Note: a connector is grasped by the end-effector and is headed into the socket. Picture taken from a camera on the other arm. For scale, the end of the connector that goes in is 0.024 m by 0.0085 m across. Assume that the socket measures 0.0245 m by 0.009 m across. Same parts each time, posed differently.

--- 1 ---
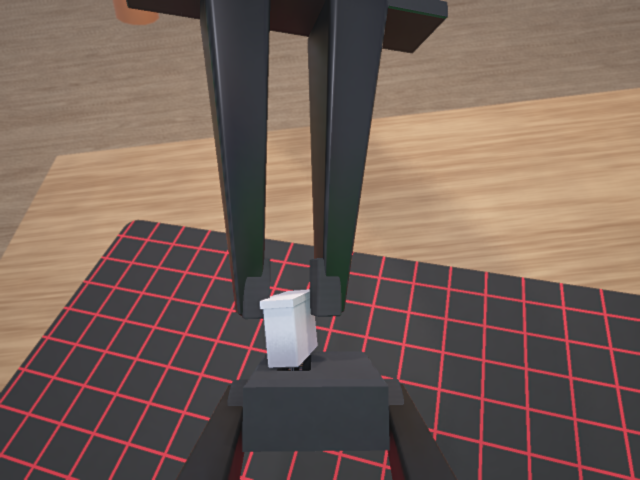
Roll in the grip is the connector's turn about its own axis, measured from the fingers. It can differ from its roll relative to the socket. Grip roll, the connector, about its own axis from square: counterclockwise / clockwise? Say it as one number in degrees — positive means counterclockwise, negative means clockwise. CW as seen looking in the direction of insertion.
-28
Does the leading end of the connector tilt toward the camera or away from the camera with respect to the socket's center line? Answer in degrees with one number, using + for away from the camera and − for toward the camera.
+3
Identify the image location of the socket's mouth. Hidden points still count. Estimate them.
[295, 362]
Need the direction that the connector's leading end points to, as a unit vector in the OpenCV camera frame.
[0.09, 1.00, -0.03]

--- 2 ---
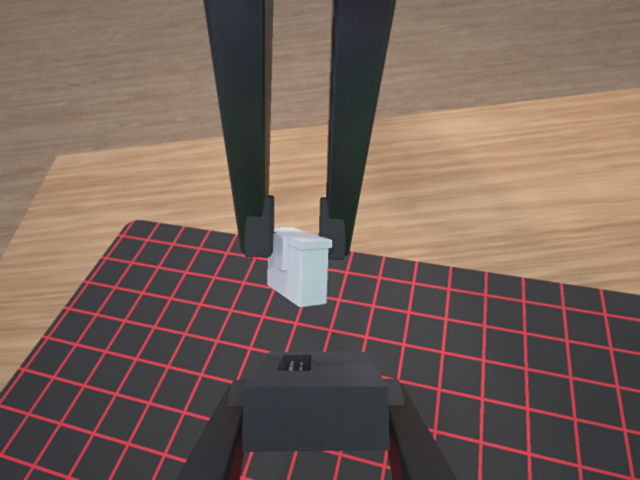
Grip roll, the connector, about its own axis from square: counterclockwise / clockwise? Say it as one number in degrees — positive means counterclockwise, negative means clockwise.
+28
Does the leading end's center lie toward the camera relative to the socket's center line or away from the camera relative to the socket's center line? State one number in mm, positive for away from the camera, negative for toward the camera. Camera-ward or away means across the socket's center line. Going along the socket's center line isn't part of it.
+0.1
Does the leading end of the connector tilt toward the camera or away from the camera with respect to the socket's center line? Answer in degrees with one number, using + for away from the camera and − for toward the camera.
+15
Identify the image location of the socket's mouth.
[295, 362]
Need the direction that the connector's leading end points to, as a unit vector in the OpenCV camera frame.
[-0.03, 0.99, 0.17]
